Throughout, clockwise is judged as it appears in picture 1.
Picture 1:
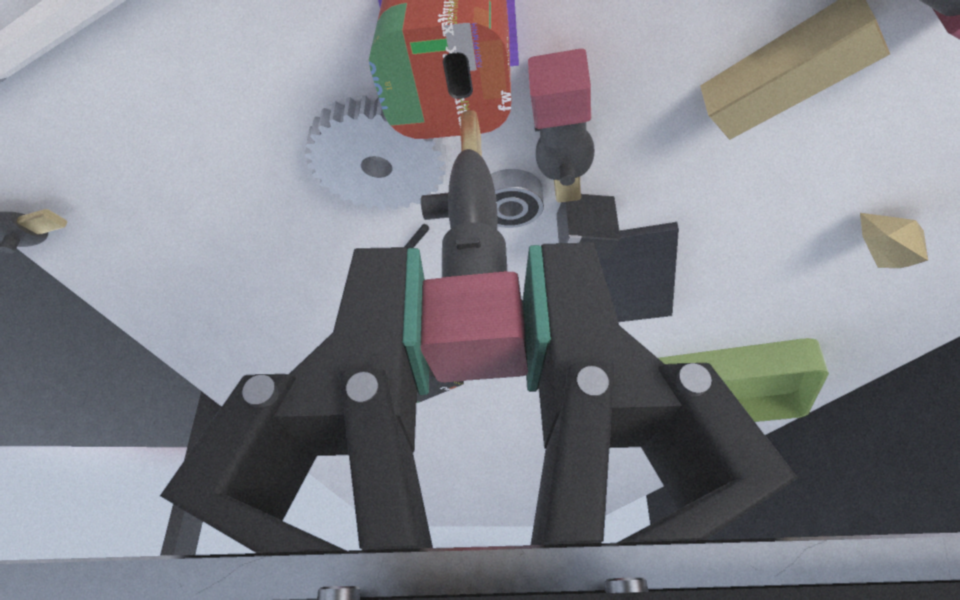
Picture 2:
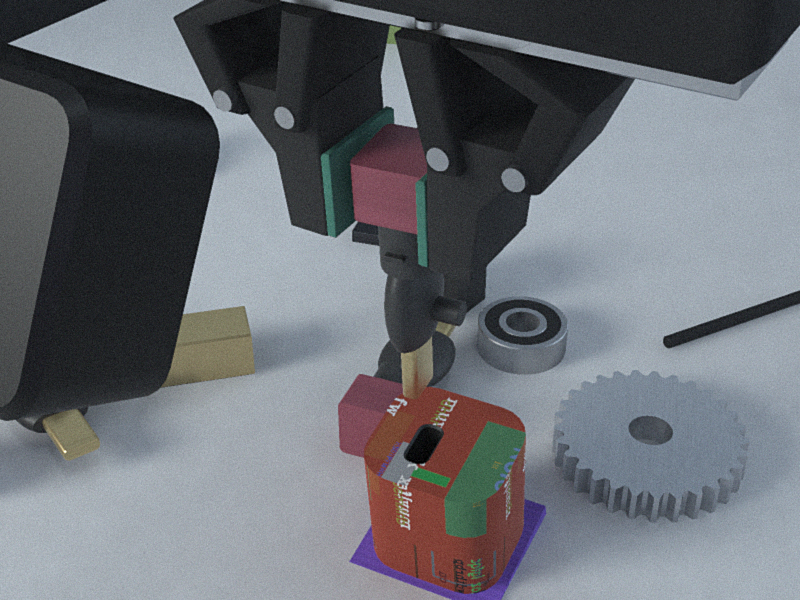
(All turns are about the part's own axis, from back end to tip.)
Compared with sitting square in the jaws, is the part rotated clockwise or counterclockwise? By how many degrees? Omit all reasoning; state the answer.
7° counterclockwise
